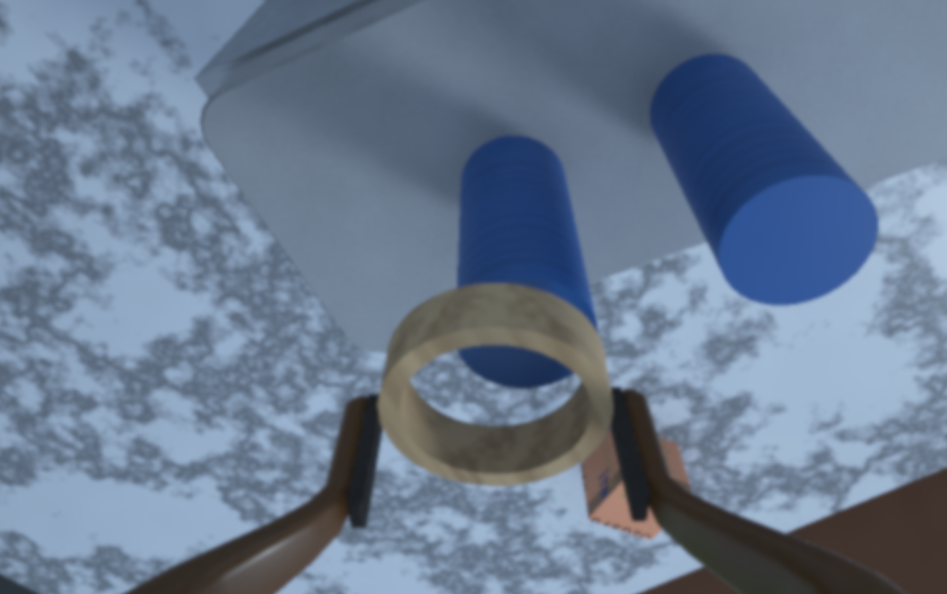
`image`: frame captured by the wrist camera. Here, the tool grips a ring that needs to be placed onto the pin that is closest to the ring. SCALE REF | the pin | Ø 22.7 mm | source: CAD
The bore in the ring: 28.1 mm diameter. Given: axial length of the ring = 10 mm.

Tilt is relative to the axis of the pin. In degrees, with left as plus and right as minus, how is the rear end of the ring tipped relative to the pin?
+2°
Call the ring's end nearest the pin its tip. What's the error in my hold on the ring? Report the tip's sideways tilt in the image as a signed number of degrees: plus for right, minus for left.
2°
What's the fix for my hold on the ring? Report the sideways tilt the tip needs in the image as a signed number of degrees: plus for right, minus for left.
-2°
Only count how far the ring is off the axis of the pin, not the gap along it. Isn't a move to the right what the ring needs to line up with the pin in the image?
Yes
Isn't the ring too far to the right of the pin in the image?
No
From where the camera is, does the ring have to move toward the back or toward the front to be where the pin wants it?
front
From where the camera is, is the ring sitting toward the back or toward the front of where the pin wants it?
back
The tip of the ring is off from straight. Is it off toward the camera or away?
toward
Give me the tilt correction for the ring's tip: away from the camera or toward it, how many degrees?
Away from the camera, 2°
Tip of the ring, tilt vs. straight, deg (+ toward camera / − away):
2°
